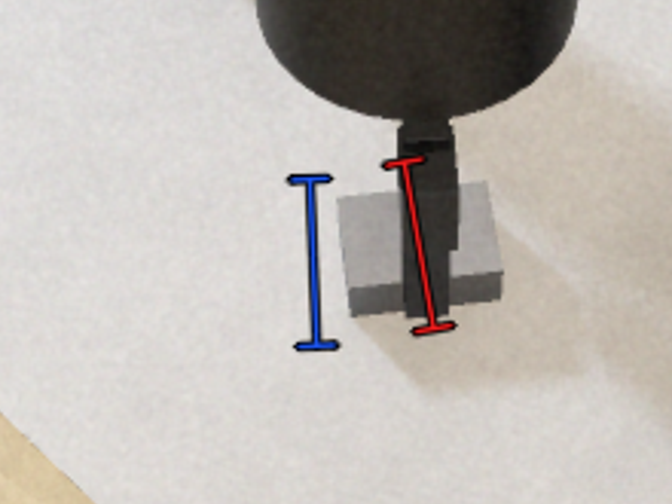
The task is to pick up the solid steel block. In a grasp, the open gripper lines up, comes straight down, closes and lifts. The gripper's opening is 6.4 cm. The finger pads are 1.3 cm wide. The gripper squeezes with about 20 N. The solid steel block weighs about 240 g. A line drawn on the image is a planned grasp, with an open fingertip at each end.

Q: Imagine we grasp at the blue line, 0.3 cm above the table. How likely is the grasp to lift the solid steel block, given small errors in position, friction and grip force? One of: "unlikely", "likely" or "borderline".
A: unlikely
